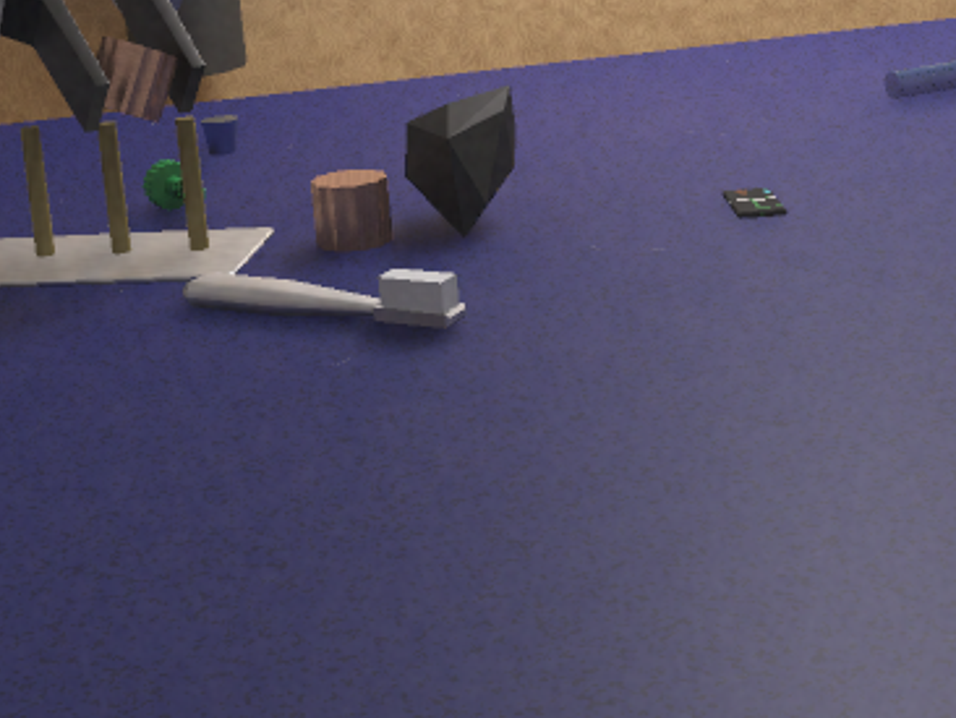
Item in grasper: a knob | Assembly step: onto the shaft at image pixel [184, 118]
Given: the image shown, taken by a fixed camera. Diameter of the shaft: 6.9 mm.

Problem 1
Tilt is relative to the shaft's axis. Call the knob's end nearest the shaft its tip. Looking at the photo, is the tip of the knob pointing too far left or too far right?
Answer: It's pointing too far left.

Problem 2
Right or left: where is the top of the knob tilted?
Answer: right

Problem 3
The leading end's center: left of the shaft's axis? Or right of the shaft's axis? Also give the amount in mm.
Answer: Left, 21.3 mm

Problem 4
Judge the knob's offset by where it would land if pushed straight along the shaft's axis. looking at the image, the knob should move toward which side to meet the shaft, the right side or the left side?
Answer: the right side

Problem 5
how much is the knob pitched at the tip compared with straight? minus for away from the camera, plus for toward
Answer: +11°

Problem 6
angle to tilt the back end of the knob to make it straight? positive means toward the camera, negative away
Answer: +11°

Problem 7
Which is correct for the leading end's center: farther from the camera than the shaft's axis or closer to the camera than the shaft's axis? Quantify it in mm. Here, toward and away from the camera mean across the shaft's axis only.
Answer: Unclear from this view: somewhere between 26.0 mm closer and 5.0 mm closer. A closer look or another angle would help.
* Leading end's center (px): (121, 112)
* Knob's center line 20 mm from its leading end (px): (138, 55)
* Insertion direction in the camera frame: [0.10, 0.99, 0.14]
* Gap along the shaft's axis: 7.6 mm
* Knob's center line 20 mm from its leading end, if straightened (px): (114, 54)
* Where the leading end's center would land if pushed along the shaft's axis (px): (124, 134)
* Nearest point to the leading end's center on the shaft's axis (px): (182, 97)
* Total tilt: 26 deg
